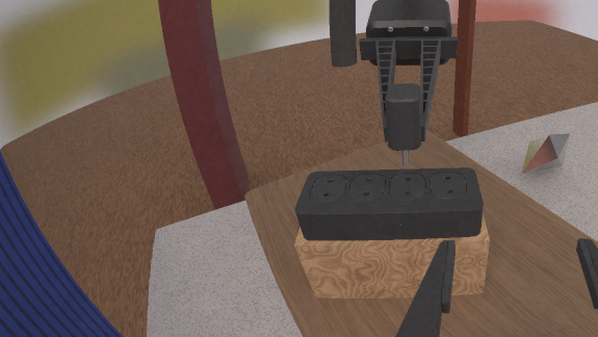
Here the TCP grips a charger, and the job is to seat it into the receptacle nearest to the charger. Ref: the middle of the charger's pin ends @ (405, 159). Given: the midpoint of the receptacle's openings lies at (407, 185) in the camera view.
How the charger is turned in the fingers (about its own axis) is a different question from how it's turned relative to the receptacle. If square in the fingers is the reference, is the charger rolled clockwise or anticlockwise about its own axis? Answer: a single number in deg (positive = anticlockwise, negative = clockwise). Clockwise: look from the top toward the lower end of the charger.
0
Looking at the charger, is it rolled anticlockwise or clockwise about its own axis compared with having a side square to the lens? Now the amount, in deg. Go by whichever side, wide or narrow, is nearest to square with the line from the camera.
Clockwise, 3 degrees
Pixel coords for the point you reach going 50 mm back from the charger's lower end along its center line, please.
(403, 99)
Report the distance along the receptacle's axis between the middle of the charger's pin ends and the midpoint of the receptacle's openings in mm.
25.9 mm
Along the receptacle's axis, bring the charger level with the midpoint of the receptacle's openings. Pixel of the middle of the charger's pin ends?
(407, 185)
